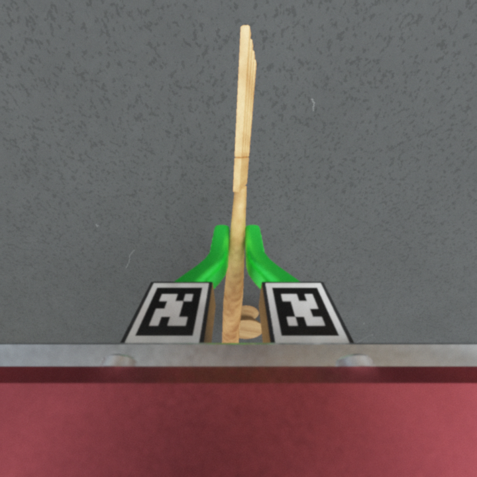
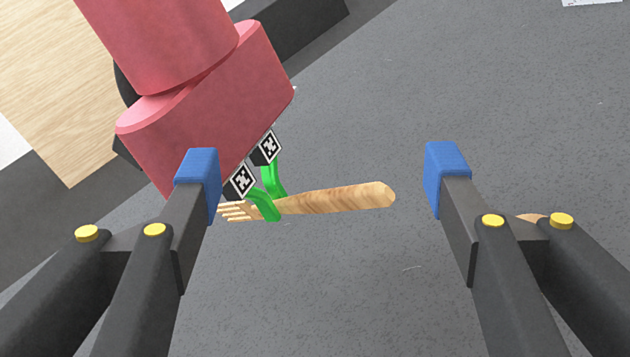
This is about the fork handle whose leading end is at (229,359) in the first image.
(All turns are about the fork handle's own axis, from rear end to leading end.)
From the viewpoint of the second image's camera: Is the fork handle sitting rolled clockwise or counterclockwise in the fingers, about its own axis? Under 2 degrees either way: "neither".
counterclockwise
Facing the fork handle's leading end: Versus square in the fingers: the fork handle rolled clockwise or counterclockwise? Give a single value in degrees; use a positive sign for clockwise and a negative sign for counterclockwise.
-10.6
